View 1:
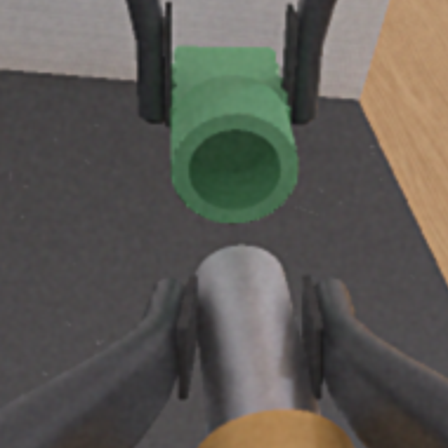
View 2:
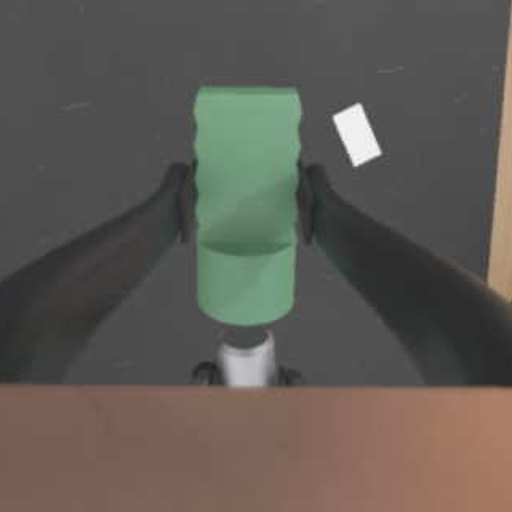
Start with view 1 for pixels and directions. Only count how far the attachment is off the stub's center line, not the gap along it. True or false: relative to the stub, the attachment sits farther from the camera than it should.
False

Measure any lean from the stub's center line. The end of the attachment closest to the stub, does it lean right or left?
It leans left.

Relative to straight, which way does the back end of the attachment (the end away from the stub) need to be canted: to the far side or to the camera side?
Far side

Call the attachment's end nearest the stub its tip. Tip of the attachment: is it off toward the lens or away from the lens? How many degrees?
Away from the lens, 2°

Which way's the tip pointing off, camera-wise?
Away from the camera.

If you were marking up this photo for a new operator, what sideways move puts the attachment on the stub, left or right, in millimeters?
Left, 3.1 mm

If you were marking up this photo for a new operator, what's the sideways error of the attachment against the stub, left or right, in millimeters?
Right, 3.1 mm
